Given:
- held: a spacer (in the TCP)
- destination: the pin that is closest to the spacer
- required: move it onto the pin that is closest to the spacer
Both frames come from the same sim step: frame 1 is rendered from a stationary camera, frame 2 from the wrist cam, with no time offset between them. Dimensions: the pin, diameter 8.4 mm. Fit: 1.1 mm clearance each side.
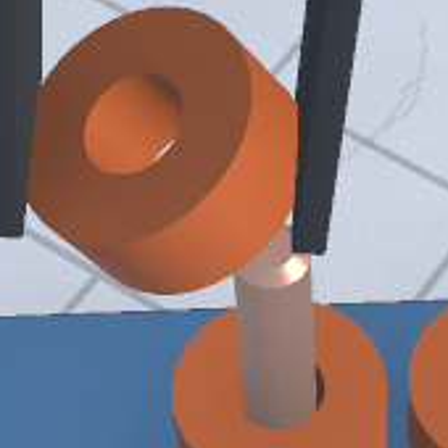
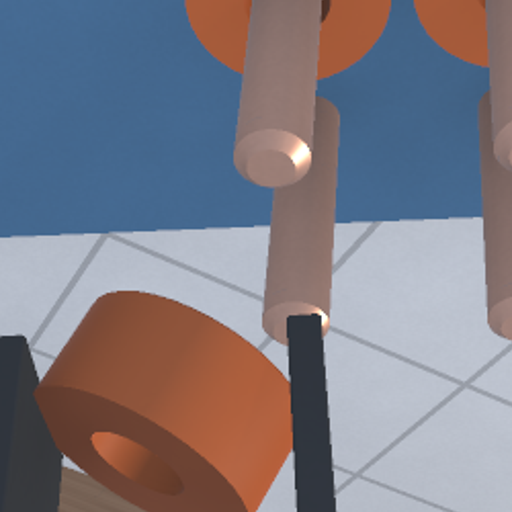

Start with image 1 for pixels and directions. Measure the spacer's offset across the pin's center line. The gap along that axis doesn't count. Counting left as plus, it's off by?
7.2 mm
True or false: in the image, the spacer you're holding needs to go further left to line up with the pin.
False
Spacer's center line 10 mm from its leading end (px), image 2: (147, 447)
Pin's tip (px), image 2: (271, 168)
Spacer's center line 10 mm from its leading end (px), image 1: (143, 132)
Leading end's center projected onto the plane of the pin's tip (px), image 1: (206, 300)
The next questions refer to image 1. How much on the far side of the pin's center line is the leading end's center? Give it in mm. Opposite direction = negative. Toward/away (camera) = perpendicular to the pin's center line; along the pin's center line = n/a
-5.9
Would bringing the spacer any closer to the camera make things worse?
Yes
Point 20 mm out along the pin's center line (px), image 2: (257, 309)
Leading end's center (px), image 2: (196, 368)
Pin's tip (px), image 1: (271, 247)
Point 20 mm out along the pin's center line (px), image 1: (264, 135)
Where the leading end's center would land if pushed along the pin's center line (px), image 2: (216, 214)
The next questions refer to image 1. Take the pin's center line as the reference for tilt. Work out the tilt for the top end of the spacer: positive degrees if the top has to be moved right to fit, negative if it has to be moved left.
+25°
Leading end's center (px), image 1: (193, 177)
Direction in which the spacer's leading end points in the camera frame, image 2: [0.50, -0.79, 0.37]
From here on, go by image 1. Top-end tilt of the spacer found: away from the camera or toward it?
The top end is tilted 5° toward the camera.
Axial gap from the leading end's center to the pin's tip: 22.2 mm
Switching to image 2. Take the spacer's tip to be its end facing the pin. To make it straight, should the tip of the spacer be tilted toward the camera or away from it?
The tip should be tilted 12° away from the camera.
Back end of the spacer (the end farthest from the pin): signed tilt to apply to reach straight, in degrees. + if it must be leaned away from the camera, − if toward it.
-12°
